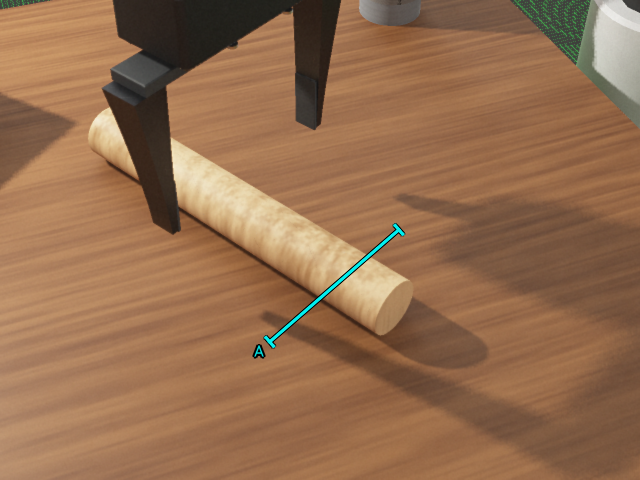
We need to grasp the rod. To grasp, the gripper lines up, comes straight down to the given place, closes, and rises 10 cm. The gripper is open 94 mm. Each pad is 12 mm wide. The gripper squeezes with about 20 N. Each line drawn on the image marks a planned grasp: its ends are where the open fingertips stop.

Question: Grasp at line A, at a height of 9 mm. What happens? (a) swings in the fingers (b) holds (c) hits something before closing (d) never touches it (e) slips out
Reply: b

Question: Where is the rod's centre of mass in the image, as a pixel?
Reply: (238, 211)
